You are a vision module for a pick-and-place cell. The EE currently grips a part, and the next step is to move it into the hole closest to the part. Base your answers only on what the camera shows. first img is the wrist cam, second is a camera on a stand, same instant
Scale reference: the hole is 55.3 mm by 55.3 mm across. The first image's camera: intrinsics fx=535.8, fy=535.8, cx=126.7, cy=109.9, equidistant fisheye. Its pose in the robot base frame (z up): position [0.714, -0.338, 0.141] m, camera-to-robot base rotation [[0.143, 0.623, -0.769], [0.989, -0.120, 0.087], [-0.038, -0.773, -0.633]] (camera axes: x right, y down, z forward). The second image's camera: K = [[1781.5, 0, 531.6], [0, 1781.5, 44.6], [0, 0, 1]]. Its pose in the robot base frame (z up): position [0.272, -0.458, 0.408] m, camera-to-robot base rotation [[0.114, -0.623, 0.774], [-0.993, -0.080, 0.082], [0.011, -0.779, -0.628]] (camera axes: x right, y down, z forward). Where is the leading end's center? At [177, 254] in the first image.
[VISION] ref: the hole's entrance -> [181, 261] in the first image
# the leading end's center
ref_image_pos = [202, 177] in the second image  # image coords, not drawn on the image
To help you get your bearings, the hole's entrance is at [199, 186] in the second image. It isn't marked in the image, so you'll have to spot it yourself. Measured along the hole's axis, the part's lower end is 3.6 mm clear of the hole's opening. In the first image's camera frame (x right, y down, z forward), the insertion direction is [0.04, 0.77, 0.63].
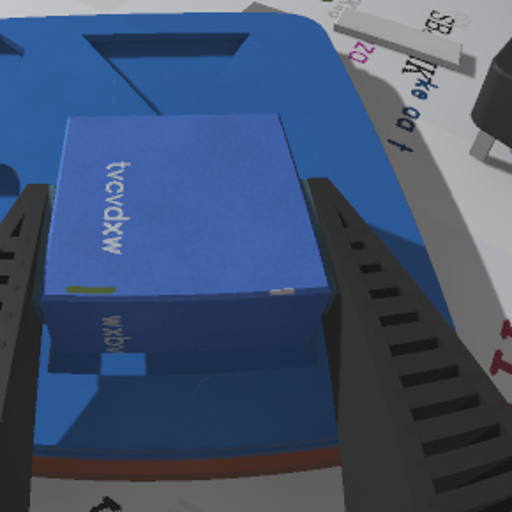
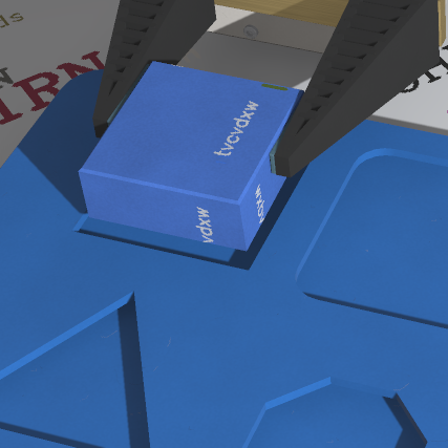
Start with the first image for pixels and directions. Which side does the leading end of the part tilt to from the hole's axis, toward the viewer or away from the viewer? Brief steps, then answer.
If it were straight, the part would be seen about 35° from end-on
It's seen about 37° from end-on
Its top leans 37 - 35 = 2° away from the viewer, so its leading end points toward the viewer
Answer: Toward
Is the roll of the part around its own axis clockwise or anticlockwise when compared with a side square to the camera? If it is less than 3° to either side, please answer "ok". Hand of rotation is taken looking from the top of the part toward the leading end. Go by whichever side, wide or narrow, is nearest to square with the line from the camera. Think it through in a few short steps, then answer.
Across its leading end, its midline runs from [69, 255] to [283, 250]
Square to the camera, that would run from [71, 247] to [284, 257]
So it's rolled about 5° anticlockwise
Answer: Anticlockwise
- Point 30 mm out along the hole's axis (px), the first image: [187, 169]
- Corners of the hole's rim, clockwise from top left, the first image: [71, 175], [280, 171], [322, 364], [47, 372]
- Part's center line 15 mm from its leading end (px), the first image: [180, 209]
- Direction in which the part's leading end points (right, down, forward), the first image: [0.03, 0.80, 0.60]
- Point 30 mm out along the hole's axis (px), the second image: [188, 110]
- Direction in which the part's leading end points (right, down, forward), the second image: [0.00, 0.76, 0.65]
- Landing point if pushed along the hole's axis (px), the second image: [203, 186]
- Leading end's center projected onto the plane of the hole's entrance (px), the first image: [177, 263]
